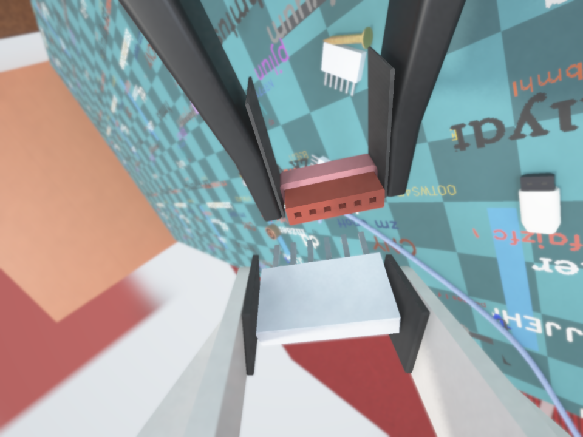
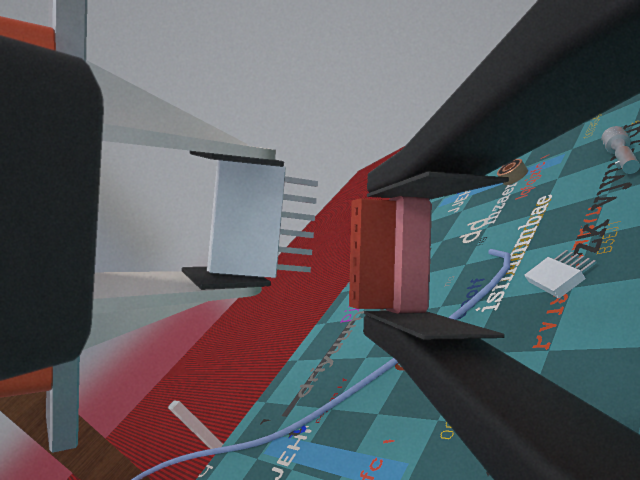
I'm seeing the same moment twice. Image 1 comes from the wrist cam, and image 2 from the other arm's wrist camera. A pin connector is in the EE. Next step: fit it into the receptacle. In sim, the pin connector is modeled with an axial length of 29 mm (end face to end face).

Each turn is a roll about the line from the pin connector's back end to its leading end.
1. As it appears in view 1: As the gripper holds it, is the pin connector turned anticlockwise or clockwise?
anticlockwise

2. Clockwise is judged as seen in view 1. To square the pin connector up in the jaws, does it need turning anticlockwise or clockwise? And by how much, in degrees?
clockwise, 14°

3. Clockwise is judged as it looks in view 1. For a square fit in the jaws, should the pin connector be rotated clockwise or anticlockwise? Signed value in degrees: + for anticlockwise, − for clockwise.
-14

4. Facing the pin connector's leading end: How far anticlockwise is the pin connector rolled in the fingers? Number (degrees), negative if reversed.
-14
